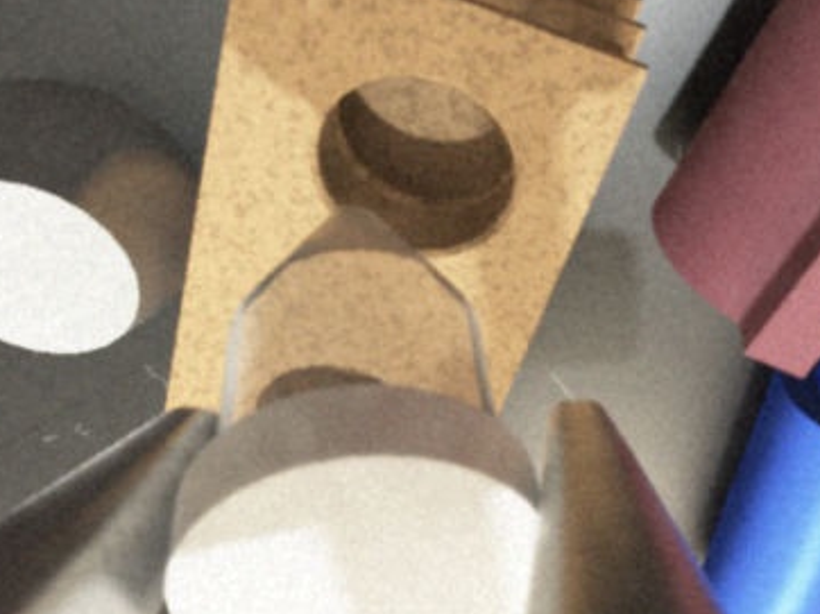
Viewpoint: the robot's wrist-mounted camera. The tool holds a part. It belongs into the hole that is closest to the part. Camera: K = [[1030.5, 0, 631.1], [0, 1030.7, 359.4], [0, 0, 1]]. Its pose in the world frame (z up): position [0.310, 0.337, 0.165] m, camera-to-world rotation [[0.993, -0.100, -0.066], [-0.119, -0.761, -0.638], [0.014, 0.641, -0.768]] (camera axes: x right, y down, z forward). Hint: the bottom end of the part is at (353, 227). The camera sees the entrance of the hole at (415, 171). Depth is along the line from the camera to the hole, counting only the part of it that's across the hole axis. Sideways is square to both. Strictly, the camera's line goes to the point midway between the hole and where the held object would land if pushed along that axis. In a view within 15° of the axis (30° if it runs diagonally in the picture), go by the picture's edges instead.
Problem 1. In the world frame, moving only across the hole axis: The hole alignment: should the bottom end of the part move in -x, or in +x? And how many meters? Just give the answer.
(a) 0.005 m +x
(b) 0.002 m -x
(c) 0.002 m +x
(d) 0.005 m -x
a

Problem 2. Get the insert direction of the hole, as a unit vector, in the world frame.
[0.00, 0.00, -1.00]

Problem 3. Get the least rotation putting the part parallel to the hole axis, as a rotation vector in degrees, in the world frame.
[-4, -12, 0]

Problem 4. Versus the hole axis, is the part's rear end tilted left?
no

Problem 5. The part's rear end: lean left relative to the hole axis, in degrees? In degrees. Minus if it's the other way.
-11.8

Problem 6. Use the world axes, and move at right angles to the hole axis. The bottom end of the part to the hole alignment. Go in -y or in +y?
-y

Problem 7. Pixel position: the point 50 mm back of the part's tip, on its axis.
(365, 511)

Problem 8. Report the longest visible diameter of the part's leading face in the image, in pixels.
55 px

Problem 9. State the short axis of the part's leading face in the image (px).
44 px

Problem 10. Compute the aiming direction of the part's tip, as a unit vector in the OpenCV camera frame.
[-0.22, -0.65, 0.72]

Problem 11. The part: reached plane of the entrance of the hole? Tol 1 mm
no

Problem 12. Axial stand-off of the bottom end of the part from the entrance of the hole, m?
0.019 m

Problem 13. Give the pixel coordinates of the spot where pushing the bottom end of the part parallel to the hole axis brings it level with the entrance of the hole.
(377, 158)

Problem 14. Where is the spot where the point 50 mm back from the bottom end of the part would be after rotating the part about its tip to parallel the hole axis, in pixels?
(253, 508)
